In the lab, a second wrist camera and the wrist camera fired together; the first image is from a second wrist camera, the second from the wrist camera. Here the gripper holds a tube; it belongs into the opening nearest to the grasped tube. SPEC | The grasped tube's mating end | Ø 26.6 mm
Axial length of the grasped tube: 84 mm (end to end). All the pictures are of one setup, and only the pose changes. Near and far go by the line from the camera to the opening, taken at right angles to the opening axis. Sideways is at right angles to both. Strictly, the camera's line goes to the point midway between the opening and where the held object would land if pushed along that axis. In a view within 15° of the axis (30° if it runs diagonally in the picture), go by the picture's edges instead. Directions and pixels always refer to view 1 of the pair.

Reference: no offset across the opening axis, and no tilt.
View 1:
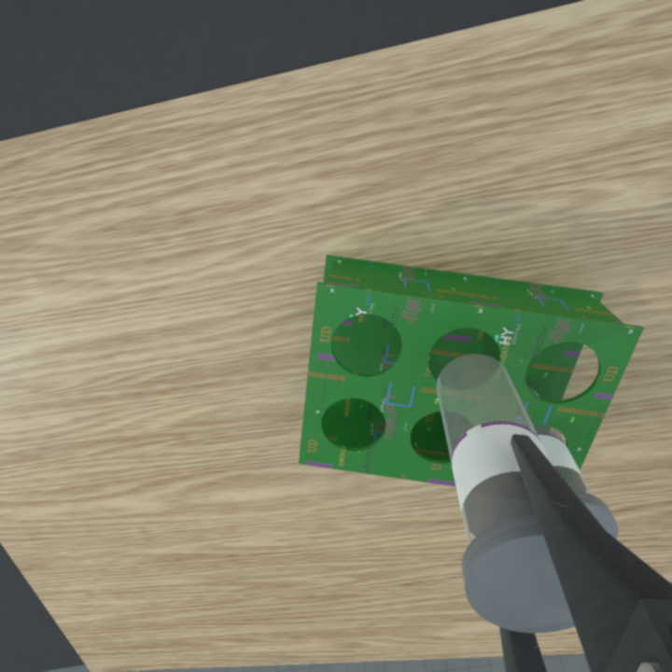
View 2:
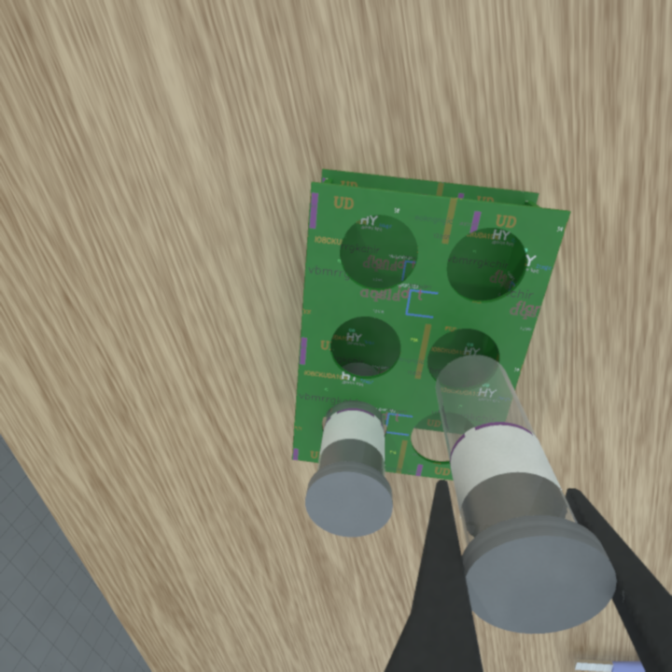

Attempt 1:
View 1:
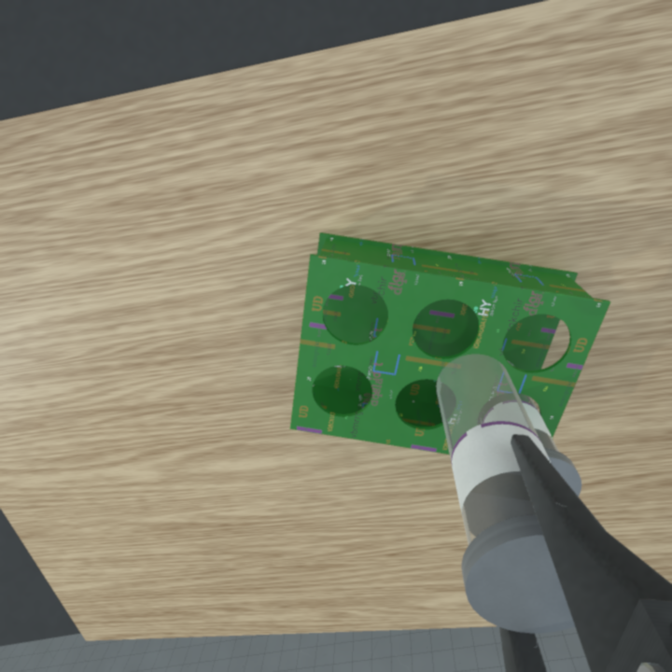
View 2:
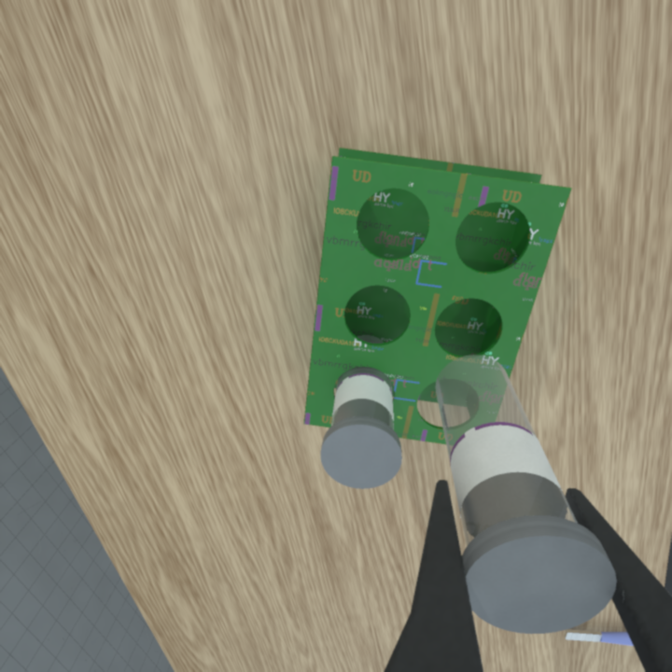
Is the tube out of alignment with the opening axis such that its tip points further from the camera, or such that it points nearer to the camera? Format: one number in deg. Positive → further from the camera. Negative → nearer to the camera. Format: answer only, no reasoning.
0
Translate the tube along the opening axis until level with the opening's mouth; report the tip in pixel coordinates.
[457, 339]

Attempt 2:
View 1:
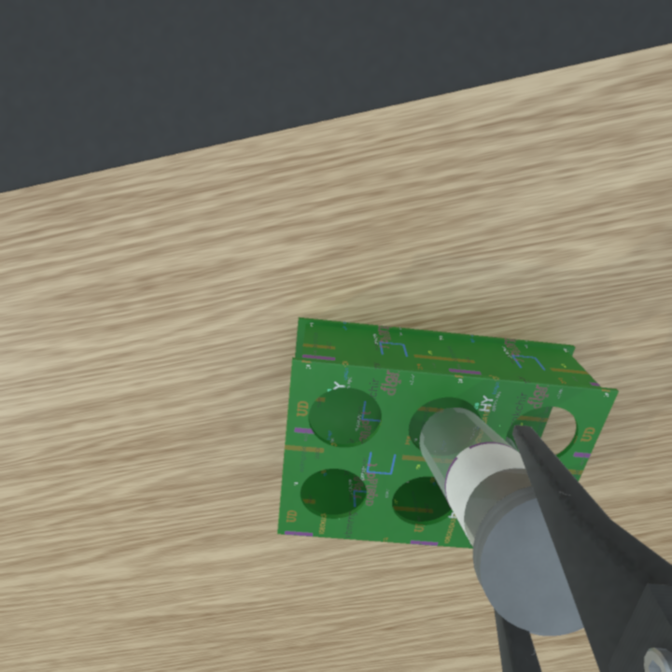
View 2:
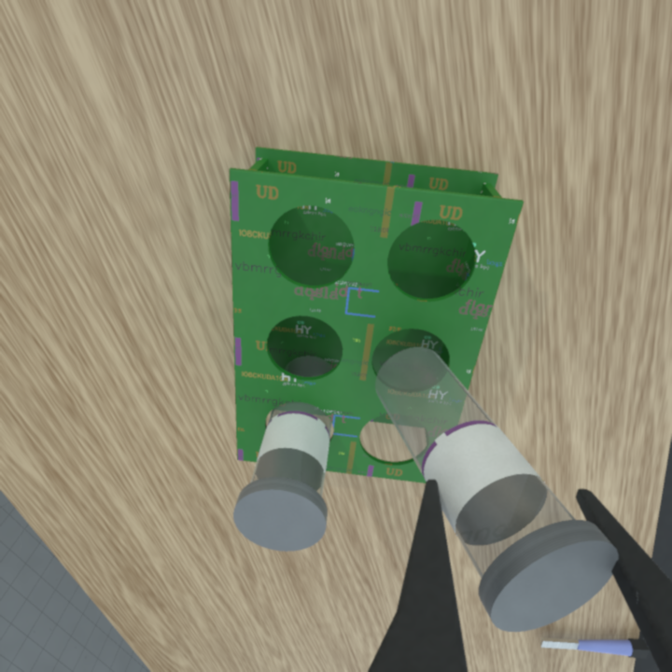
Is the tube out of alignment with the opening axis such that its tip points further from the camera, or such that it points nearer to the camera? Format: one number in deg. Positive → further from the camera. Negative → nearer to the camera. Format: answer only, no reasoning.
19
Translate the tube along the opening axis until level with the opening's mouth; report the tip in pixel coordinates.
[449, 429]

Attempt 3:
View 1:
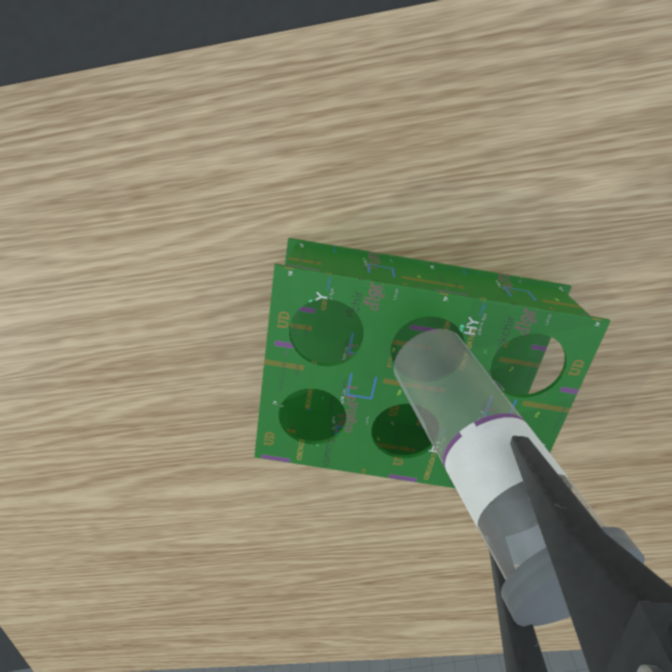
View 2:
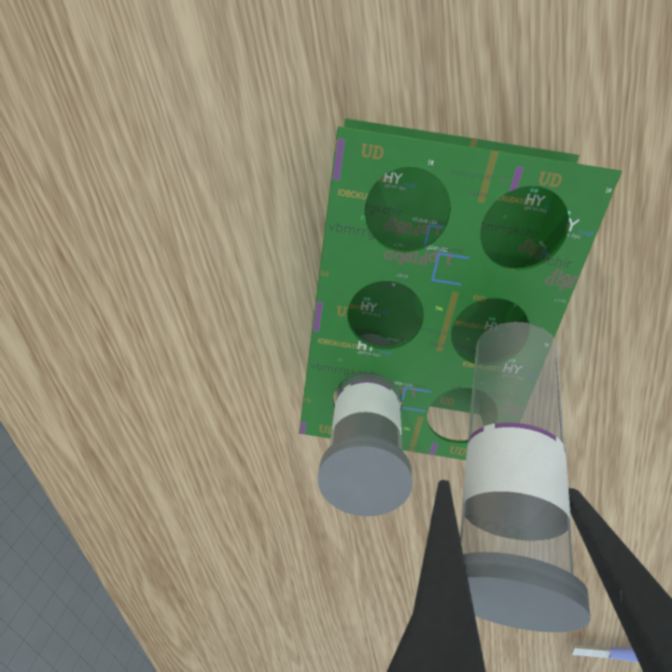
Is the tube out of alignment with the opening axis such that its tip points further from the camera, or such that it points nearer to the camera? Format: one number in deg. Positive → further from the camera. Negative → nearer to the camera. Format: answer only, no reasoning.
-16
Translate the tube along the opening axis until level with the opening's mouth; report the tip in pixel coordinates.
[422, 337]
